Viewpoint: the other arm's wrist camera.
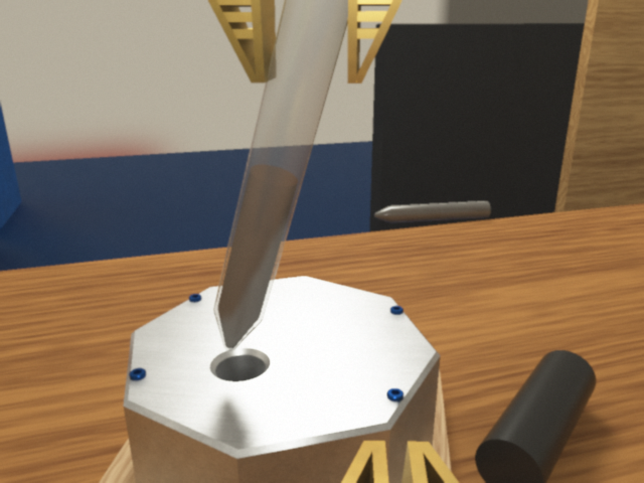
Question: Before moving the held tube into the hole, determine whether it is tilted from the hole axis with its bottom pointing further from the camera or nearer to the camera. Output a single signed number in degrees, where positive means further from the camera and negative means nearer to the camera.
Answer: +10
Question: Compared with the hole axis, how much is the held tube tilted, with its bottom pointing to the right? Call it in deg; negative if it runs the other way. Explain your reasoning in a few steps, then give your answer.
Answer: Bottom at (229, 347)
50 mm back along its center line: (263, 214)
If it were straight, that would be at (218, 201)
The difference has a component of 43.3 px to the right
At about 3.46 px/mm, that's 43.3 / 3.46 = 12.5 mm
Its top leans asin(12.5 / 50) = 14° that way, so its bottom points to the left
=> -14
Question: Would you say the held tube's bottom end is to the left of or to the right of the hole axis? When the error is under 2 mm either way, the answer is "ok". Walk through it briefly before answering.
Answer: Bottom at (229, 347), hole at (240, 363)
Gap along the axis ≈ 10.8 mm
Pushed straight in, it lands at (231, 374)
Its miss has a component of 9.4 px to the left
Scale that way ≈ 2.97 px/mm
Offset = 9.4 / 2.97 = 3.2 mm
=> left
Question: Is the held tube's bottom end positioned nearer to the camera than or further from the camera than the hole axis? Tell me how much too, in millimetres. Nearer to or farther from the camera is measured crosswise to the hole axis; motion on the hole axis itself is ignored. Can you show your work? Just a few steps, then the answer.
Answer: Bottom at (229, 347), hole at (240, 363)
Gap along the axis ≈ 10.8 mm
Pushed straight in, it lands at (231, 374)
Its miss has a component of 9.8 px nearer to the camera
Scale that way ≈ 1.67 px/mm
Offset = 9.8 / 1.67 = 5.9 mm
=> 5.9 mm nearer
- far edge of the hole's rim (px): (239, 350)
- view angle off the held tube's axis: 50°
